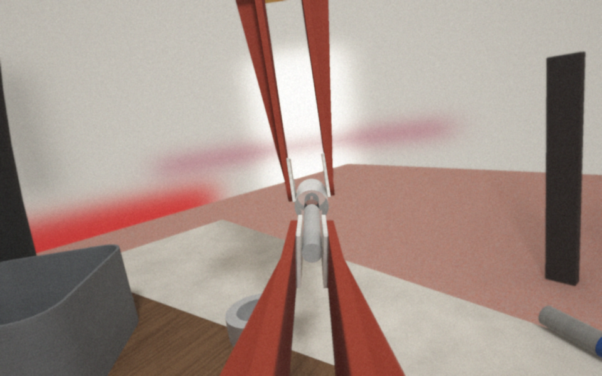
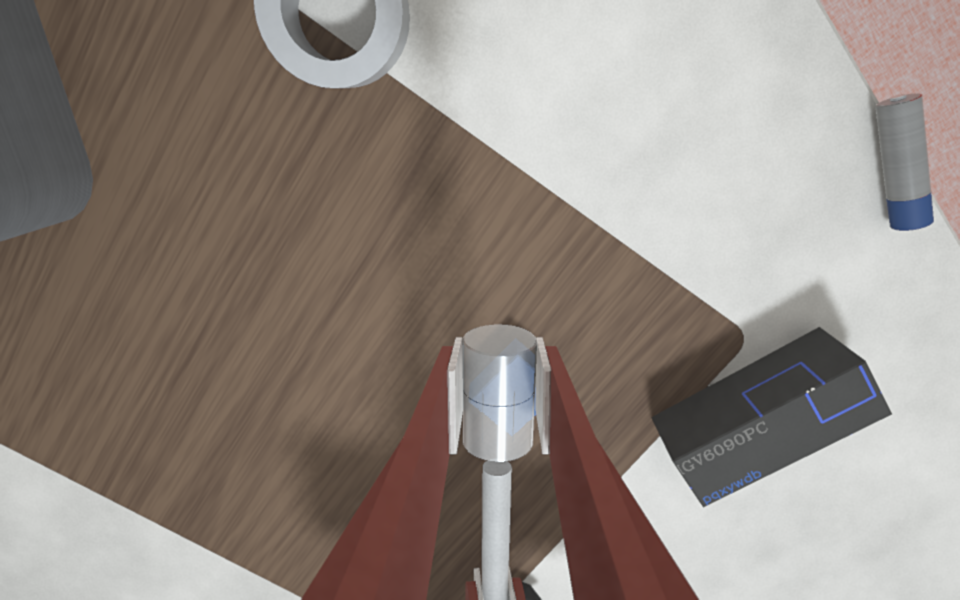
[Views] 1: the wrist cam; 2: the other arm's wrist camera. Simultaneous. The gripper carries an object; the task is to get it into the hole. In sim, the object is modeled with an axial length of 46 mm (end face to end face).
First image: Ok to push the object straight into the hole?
Yes. It's lined up and straight, so push it straight in.
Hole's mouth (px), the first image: (311, 206)
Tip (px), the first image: (311, 211)
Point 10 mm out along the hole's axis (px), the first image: (311, 213)
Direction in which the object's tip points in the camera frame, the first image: [0.03, -0.23, 0.97]
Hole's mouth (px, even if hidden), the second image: (497, 440)
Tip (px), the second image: (497, 467)
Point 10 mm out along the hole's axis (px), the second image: (496, 476)
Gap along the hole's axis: 7.4 mm
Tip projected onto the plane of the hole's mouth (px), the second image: (497, 439)
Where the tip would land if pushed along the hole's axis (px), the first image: (311, 206)
